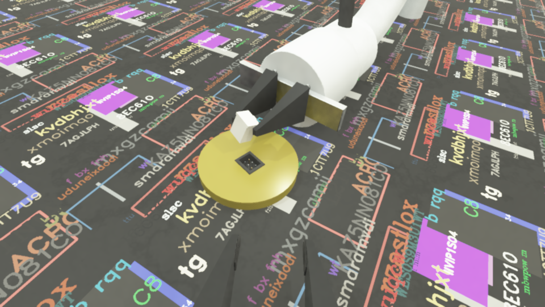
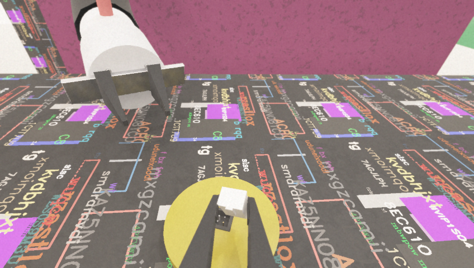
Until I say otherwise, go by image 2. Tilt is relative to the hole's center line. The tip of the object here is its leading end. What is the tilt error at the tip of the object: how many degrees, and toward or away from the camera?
14.9° away from the camera
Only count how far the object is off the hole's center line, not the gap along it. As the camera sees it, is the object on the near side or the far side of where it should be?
the near side
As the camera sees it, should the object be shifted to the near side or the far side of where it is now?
the far side
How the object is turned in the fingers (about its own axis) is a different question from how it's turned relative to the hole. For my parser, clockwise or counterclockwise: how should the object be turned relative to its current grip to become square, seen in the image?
counterclockwise
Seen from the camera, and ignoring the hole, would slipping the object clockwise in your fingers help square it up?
No
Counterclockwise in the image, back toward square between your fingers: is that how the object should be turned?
Yes
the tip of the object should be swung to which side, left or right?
left
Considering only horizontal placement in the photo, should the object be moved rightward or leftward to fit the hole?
It should be moved leftward.
